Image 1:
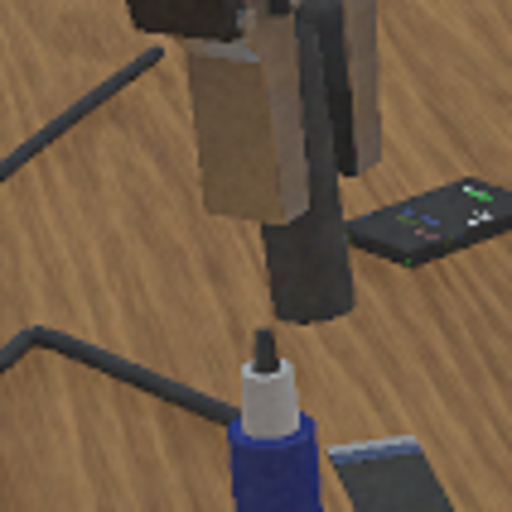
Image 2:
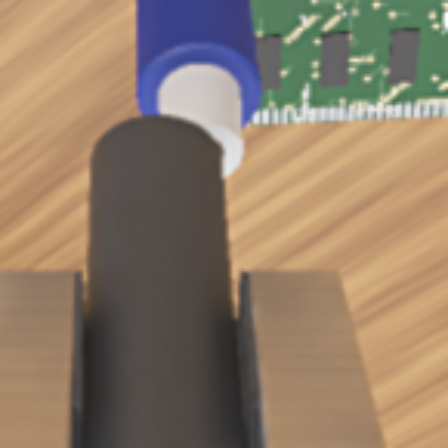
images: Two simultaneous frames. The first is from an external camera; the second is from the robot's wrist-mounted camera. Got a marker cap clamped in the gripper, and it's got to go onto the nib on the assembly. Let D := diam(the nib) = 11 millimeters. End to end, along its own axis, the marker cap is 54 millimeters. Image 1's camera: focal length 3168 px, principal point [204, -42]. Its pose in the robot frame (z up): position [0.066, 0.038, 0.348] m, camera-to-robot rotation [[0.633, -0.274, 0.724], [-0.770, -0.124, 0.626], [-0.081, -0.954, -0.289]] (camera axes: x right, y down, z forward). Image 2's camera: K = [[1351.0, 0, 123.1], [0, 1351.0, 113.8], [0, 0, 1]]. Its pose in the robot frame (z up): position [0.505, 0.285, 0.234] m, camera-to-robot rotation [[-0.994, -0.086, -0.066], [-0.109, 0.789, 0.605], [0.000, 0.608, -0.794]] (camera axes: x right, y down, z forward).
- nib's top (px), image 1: [263, 330]
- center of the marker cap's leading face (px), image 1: [314, 309]
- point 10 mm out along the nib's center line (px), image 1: [259, 281]
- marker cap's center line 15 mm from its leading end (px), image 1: [303, 234]
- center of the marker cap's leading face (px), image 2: [156, 161]
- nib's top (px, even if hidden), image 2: [206, 194]
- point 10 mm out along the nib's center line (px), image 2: [210, 250]
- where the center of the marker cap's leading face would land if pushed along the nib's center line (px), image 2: [155, 145]
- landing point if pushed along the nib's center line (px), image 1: [316, 323]
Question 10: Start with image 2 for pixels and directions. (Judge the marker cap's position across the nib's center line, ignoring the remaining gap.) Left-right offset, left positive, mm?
6 mm
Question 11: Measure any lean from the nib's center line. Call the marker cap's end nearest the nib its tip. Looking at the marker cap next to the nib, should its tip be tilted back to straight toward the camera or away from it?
Its tip should be tilted back away from the camera.
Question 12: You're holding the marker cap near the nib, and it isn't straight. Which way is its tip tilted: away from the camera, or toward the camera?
toward
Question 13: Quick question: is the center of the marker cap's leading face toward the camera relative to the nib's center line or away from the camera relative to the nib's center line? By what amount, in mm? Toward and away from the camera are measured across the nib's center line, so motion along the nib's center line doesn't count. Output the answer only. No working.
toward, 8 mm
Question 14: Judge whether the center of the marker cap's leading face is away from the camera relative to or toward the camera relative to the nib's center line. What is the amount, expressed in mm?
toward, 8 mm
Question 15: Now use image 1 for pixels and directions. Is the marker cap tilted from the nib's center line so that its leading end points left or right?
right
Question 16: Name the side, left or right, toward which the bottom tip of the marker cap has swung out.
right
